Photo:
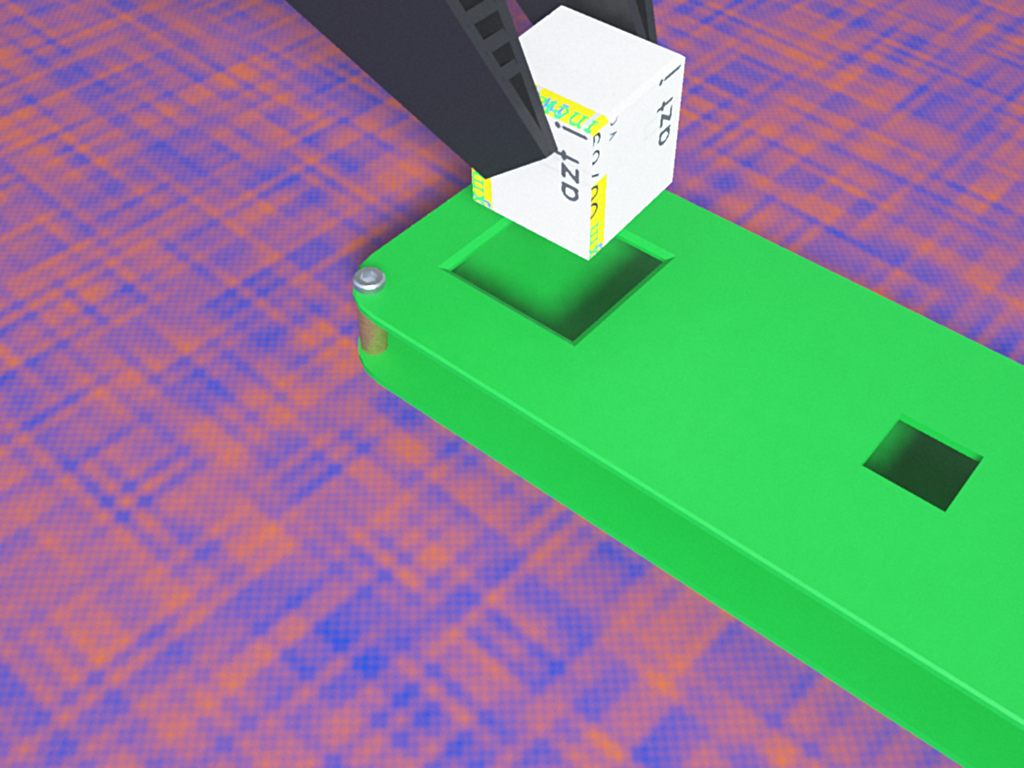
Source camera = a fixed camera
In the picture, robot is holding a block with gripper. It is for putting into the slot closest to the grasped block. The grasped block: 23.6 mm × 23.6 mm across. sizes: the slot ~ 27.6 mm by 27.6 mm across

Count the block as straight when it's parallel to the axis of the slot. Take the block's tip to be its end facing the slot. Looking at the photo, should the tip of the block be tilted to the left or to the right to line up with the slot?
To the left.
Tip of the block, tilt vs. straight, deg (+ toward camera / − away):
-4°
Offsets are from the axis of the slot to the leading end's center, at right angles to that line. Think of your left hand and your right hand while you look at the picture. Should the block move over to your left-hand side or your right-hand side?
It should move over to the left-hand side.
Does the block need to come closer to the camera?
No.
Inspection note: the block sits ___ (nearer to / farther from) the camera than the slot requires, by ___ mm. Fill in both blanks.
Nearer to, 1 mm
